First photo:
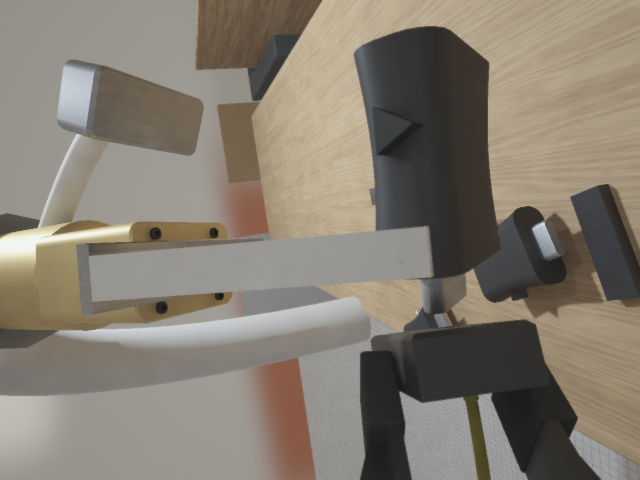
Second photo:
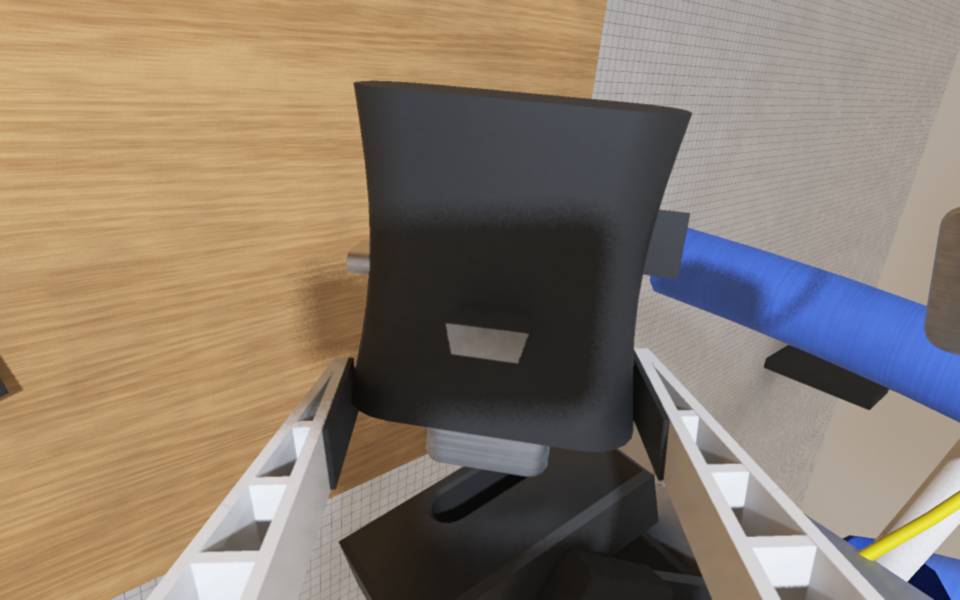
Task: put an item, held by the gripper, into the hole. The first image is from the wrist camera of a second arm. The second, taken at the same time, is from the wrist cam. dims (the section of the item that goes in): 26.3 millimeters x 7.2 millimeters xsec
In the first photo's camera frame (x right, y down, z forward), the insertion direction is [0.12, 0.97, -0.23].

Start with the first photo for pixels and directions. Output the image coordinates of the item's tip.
(446, 302)
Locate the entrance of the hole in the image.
(457, 326)
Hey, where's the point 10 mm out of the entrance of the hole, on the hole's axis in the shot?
(450, 294)
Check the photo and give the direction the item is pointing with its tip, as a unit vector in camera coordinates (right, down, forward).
[0.11, 0.99, 0.09]
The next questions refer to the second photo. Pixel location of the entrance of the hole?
(487, 480)
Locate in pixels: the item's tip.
(485, 460)
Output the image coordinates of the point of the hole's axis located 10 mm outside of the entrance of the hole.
(478, 447)
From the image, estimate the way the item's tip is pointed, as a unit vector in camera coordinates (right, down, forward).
[-0.08, 0.93, 0.35]
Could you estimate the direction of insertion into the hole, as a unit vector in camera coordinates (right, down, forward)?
[0.20, 0.84, 0.50]
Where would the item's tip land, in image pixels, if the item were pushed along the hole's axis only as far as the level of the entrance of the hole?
(492, 485)
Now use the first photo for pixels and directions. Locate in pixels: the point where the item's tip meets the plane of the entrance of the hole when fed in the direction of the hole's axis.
(450, 327)
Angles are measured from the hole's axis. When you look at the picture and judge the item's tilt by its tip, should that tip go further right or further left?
The tip should go further right.
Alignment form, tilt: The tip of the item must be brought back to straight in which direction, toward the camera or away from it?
The tip must be brought back 18° toward the camera.
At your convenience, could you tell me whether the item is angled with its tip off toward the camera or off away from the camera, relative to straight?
Away
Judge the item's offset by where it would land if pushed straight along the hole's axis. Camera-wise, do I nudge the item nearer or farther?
farther
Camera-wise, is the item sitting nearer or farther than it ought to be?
nearer
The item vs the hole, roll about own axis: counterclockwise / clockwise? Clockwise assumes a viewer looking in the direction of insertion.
clockwise
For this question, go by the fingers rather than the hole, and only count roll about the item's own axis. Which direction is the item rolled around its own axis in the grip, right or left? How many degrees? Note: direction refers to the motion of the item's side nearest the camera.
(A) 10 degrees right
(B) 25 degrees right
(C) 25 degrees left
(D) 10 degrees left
D
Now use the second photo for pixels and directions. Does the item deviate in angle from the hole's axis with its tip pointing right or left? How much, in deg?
17 degrees left
